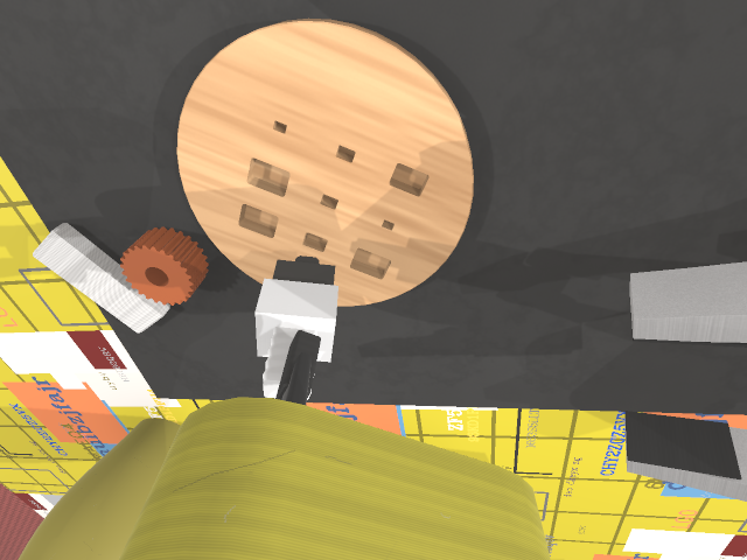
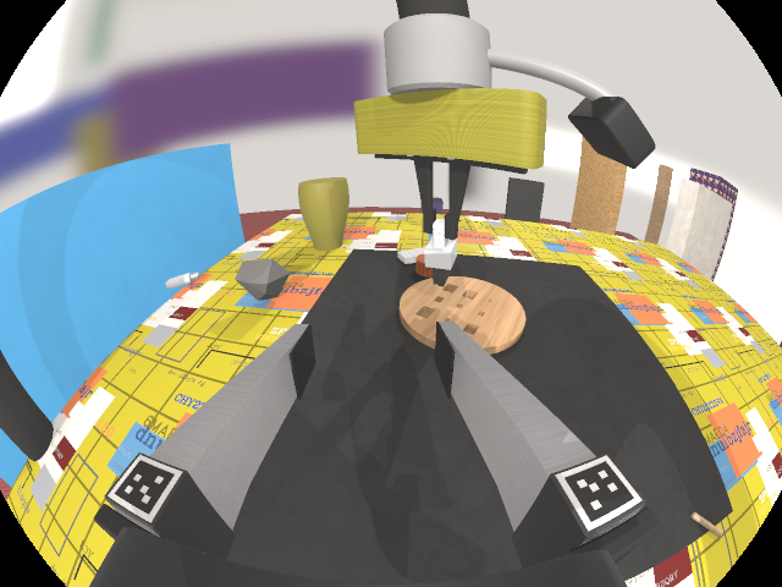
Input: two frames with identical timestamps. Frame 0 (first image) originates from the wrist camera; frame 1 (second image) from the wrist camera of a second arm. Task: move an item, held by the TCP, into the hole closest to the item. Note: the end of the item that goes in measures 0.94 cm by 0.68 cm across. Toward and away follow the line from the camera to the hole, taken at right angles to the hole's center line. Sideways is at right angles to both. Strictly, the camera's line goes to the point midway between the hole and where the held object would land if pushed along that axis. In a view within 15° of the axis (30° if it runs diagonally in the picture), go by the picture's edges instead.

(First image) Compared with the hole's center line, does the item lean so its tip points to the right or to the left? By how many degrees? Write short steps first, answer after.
Tip at (307, 261)
30 mm back along its center line: (299, 314)
If it were straight, that would be at (286, 308)
The difference has a component of 13.6 px to the right
At about 2.86 px/mm, that's 13.6 / 2.86 = 4.8 mm
Its rear end leans asin(4.8 / 30) = 9° that way, so its tip points to the left
Answer: 9° left
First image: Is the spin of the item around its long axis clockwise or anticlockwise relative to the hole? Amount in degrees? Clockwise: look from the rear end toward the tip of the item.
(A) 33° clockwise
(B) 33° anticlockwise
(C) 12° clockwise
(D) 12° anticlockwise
D
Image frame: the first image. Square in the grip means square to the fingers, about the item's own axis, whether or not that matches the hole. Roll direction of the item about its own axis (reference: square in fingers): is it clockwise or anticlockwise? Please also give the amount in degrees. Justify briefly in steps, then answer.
Across its tip, its midline runs from (299, 260) to (316, 262)
Square in the fingers, that would run from (299, 258) to (315, 264)
So it's rolled about 17° anticlockwise
Answer: 17° anticlockwise
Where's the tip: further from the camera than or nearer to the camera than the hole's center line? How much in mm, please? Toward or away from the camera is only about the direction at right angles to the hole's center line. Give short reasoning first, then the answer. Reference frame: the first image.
The first image: tip at (307, 261), hole at (315, 243)
The second image: tip at (442, 284), hole at (438, 299)
Let g be the gap along the axis, d the offset away from the first image's camera, and s the offset to the right in the first image
s ≈ 0.3 mm
In the first image it looks 8.0 mm out along the axis: 0.57 g + 0.82 d = 8.0
In the second image it looks 13.8 mm out along the axis: 0.86 g + 0.25 d - 0.45 s = 13.8
Solving: g = 16.8 mm, d = -1.9 mm
Answer: 1.9 mm nearer
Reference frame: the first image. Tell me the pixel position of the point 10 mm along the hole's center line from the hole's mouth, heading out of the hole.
(309, 255)
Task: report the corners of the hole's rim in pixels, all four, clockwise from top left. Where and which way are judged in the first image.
(306, 232), (327, 240), (323, 253), (302, 245)
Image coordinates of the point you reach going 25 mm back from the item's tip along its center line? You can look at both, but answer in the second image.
(441, 260)
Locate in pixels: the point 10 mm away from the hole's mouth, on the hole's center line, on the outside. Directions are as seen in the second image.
(439, 290)
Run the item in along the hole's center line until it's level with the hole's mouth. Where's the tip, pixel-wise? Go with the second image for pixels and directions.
(440, 299)
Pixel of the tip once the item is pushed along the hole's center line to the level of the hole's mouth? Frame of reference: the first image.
(317, 239)
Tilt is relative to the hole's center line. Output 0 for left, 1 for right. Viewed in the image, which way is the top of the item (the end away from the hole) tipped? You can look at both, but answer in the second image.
0
